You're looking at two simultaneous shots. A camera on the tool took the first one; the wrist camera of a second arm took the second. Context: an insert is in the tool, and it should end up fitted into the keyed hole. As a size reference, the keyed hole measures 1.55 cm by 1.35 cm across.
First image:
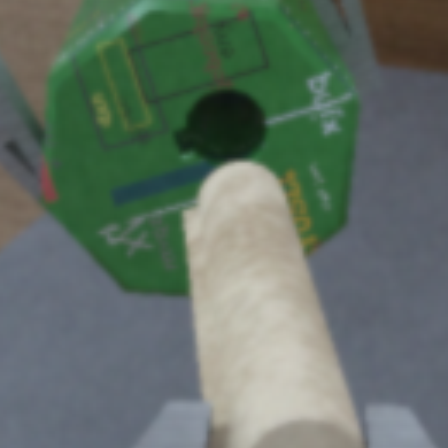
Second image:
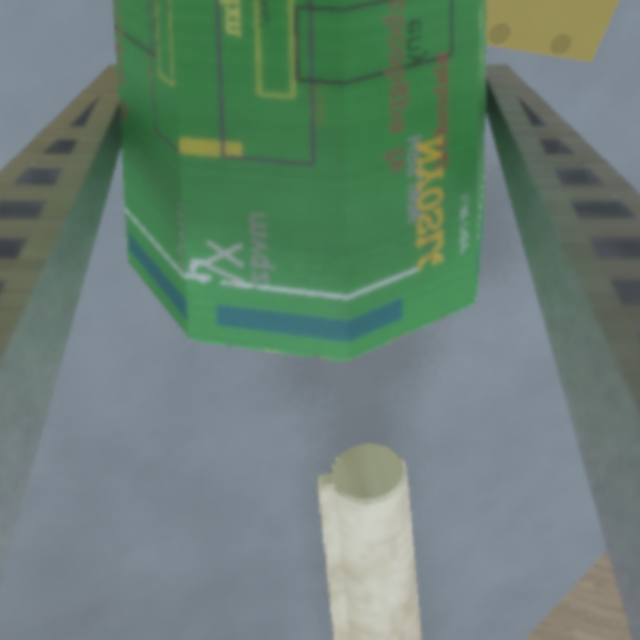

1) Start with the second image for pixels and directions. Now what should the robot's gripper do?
Tilt the insert's tail end 4.3 degrees left, pivoting on its tip. Move the insert 2.1 mm left and 0.8 mm towards the camera. Then push it straight in.
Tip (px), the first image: (241, 202)
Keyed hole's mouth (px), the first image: (226, 129)
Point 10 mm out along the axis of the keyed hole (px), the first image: (226, 147)
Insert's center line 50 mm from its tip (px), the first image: (271, 334)
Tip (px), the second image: (367, 470)
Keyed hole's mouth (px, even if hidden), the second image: (351, 258)
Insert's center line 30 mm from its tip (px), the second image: (383, 629)
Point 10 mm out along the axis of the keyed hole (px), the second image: (352, 317)
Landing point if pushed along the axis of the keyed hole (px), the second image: (365, 255)
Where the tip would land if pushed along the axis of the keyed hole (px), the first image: (240, 127)
